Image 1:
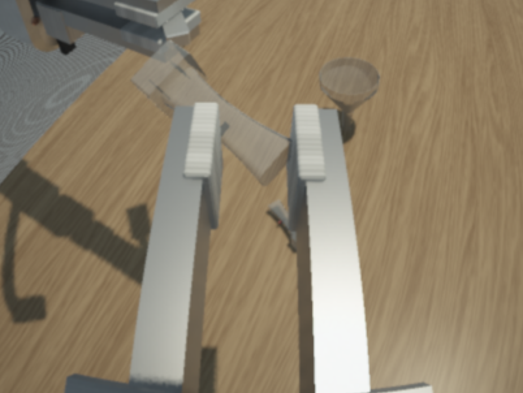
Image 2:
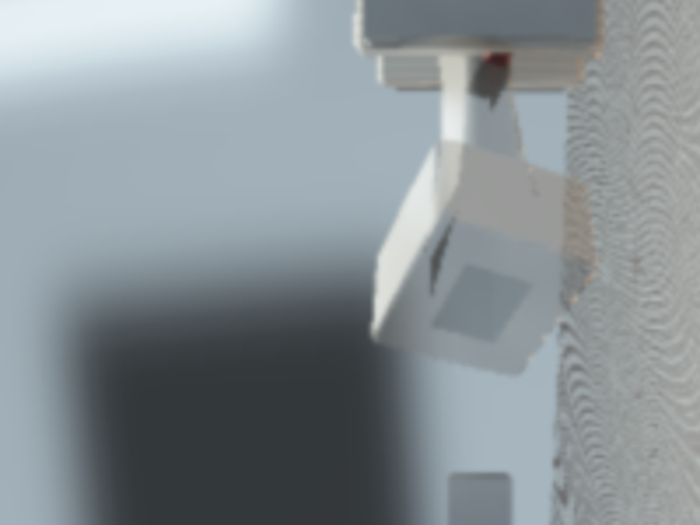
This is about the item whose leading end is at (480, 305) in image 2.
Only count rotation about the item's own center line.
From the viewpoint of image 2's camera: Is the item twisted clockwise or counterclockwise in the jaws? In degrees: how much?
24° clockwise
